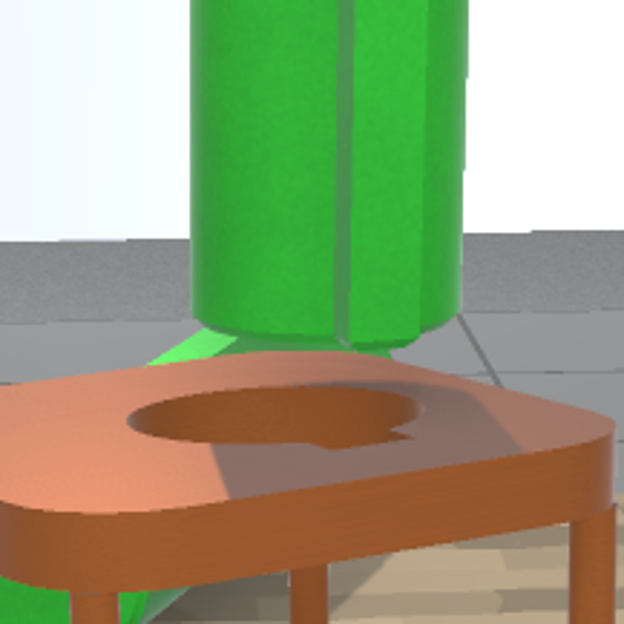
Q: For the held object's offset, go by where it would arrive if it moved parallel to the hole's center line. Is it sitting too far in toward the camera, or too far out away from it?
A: Too far out away from it

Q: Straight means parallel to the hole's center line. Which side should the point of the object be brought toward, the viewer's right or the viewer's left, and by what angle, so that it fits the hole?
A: The viewer's right, 1.7°

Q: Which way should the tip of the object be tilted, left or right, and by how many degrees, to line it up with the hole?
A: Right, 1.7 degrees

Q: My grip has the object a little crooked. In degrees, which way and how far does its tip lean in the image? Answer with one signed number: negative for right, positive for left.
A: 1.7°

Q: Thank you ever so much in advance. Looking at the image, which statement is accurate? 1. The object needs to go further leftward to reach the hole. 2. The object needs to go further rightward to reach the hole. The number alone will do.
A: 1

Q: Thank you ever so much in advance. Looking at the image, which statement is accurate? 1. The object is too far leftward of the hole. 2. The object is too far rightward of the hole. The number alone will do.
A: 2

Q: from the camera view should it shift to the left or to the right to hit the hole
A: to the left
